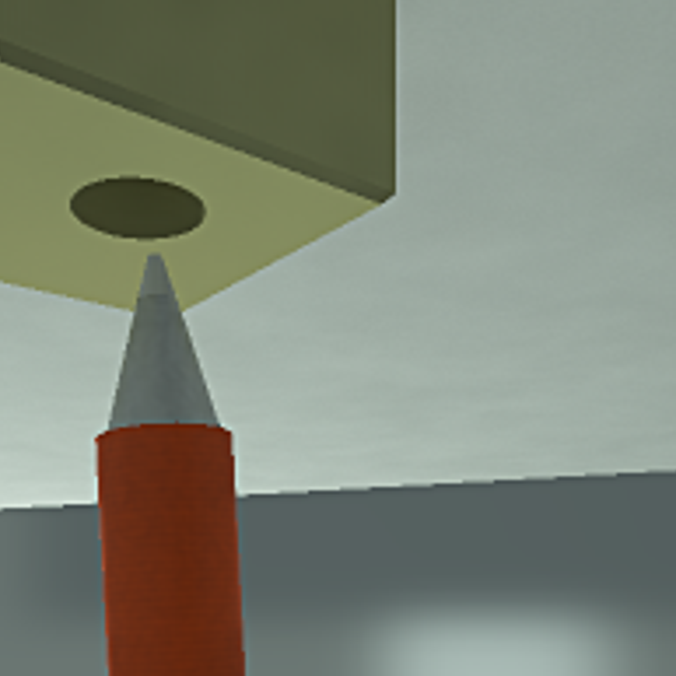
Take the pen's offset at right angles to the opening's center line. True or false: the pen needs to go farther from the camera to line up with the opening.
True
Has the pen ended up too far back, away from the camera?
No
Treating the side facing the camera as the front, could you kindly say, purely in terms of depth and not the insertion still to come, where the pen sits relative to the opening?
In front of it
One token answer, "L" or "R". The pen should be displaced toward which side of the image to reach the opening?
L
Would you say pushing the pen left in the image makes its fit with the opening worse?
No
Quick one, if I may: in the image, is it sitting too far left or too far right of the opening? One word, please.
right
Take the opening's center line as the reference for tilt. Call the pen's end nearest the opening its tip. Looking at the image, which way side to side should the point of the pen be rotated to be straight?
Right
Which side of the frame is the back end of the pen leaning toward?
Right
